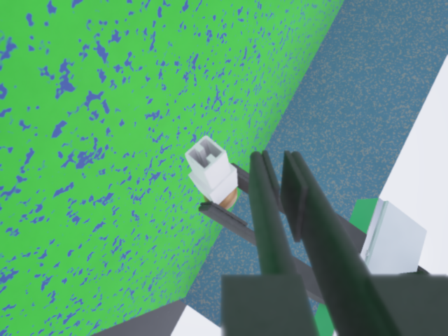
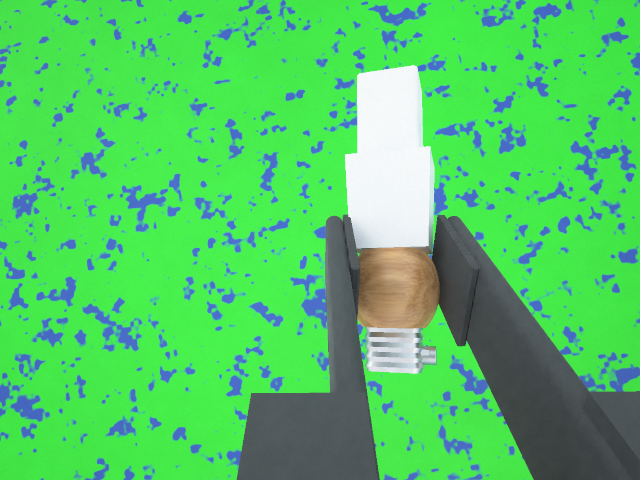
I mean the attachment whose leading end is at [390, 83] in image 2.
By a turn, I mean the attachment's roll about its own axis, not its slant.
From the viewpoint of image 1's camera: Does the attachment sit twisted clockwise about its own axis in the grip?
Yes
